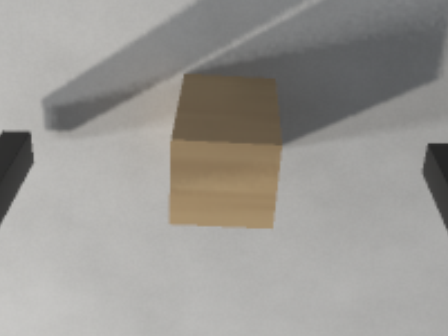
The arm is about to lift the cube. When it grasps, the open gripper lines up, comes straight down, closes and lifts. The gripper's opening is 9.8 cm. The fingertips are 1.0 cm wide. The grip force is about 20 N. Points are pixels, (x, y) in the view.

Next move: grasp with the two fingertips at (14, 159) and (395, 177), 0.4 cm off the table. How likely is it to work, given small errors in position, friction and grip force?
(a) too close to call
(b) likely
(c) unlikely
a
